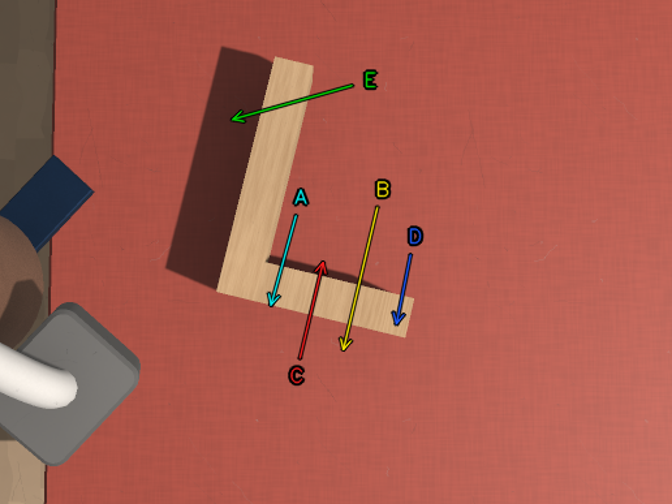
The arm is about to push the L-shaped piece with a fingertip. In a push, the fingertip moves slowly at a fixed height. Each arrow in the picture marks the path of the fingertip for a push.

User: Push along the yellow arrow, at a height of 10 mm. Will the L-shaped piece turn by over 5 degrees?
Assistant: Yes
